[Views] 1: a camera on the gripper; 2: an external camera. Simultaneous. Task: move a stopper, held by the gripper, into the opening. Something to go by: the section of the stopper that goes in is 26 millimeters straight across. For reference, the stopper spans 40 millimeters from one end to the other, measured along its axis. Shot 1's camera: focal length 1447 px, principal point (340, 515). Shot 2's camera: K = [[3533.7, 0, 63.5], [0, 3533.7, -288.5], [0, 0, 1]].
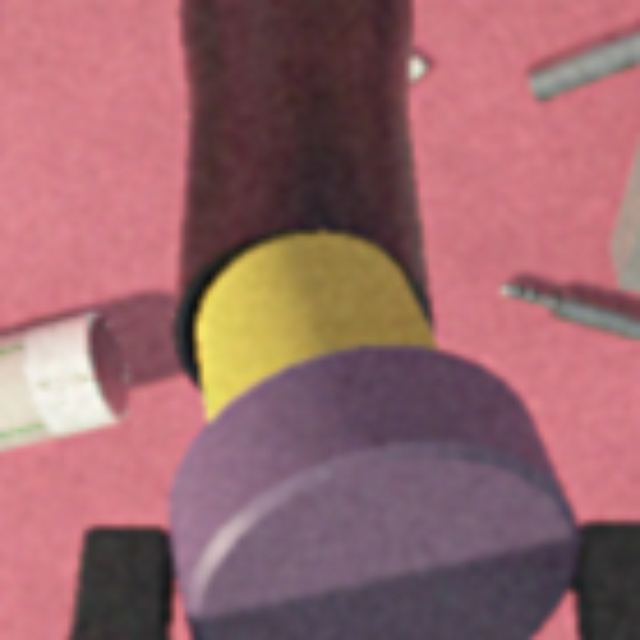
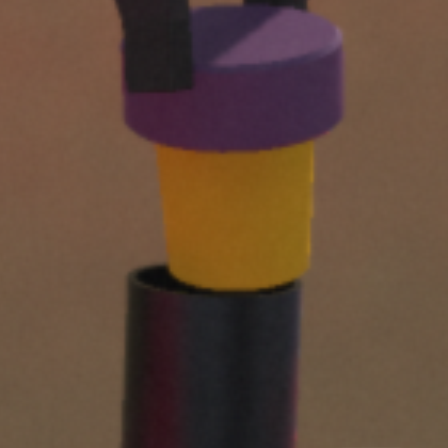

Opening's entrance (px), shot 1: (304, 337)
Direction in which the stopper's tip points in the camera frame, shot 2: [0.04, 0.98, 0.20]
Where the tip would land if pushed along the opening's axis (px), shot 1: (305, 306)
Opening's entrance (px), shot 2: (214, 279)
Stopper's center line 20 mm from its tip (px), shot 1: (343, 449)
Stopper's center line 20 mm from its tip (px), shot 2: (235, 149)
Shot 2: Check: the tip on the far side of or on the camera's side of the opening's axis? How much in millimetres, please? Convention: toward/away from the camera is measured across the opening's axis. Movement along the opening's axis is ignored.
2 mm to the camera's side
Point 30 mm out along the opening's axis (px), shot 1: (308, 536)
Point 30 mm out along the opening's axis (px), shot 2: (221, 100)
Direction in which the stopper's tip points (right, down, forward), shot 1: [-0.20, -0.71, 0.68]
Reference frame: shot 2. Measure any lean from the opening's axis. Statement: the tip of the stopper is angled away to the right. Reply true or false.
true
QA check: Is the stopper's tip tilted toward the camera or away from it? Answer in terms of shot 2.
The tip is tilted 9° away from the camera.
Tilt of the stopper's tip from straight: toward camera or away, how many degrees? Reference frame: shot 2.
Away, 9°
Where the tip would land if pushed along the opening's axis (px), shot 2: (238, 283)
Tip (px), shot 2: (238, 264)
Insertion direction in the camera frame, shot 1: [-0.03, -0.73, 0.68]
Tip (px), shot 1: (305, 323)
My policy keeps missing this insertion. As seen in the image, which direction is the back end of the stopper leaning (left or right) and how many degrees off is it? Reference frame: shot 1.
Right, 10 degrees
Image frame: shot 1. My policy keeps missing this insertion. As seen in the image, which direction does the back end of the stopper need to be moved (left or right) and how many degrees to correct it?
Left, 10 degrees
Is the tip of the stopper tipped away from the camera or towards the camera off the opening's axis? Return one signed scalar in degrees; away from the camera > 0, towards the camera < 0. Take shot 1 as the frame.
1
